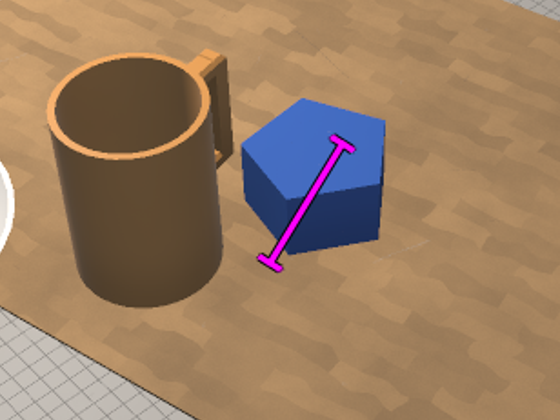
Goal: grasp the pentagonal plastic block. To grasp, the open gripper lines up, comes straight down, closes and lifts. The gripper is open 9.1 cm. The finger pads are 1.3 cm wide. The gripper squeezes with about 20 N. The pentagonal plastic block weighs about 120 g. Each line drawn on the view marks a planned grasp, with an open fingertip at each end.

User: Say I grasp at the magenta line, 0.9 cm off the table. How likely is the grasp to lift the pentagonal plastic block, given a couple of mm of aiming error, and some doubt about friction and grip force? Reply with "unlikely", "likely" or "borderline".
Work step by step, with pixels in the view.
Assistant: Open fingertips: (269, 263) and (342, 143)
Way in: clear.
The fingers overlap it by 2.9 cm from their tips.
Width at the pads: 6.9 cm
Once gripped, the pads press on it head-on.
Weight: about 120 g
Center of mass: (319, 176), 0.5 cm horizontally from the middle of where it's gripped
The pads can hold that.
Answer: likely
